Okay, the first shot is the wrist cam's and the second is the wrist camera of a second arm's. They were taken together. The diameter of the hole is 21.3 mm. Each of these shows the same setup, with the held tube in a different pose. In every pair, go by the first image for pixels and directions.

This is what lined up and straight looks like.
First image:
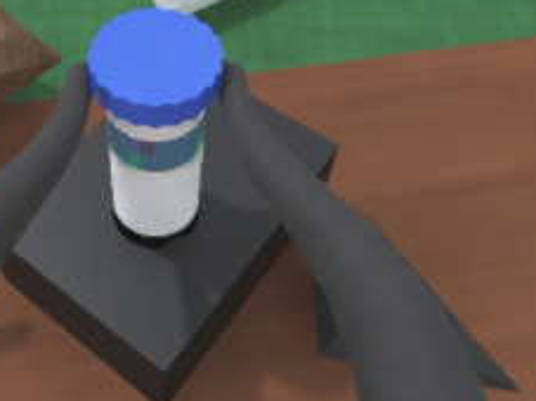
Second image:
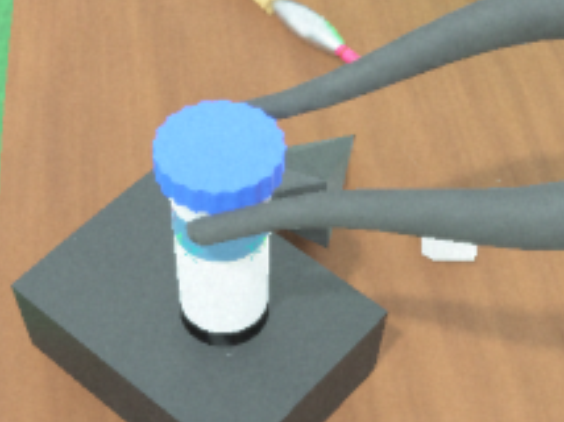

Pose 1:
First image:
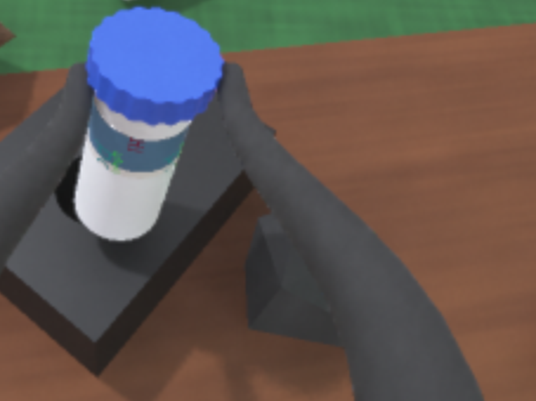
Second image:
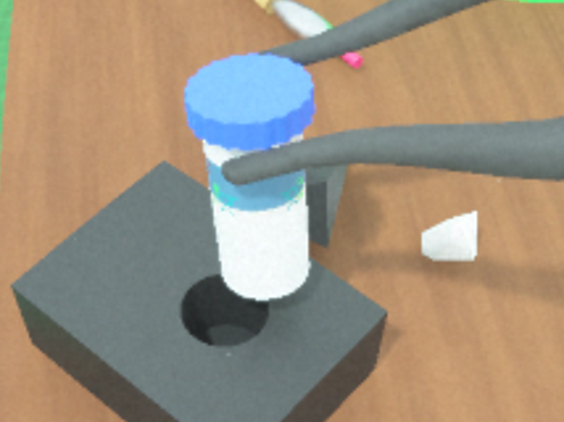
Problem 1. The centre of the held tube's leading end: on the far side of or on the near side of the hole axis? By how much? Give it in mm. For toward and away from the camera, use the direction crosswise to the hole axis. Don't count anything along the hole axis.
near side, 10 mm

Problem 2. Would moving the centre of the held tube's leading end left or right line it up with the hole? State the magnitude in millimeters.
left, 5 mm

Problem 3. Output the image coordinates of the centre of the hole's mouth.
[96, 188]

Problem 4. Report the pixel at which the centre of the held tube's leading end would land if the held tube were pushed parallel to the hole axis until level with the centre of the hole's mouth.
[116, 222]

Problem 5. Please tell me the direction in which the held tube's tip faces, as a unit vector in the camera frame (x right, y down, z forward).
[-0.19, 0.67, 0.72]

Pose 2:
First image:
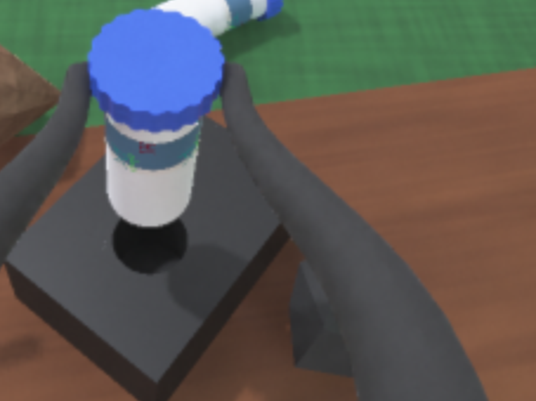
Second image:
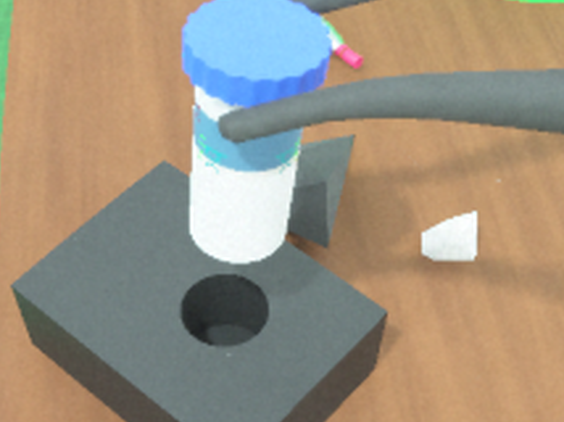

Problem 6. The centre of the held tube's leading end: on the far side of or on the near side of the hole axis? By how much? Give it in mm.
near side, 3 mm

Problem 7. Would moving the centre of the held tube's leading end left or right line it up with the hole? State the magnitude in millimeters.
0 mm

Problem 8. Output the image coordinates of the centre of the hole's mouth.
[150, 239]

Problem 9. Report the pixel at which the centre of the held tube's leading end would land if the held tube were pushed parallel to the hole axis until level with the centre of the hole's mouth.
[150, 250]

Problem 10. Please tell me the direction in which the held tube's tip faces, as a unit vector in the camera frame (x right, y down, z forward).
[-0.03, 0.59, 0.80]
